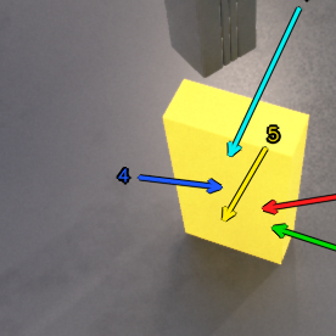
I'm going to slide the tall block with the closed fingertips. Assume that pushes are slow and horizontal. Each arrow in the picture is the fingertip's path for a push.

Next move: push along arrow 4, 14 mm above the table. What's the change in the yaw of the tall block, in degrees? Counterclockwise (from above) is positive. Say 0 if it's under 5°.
-33
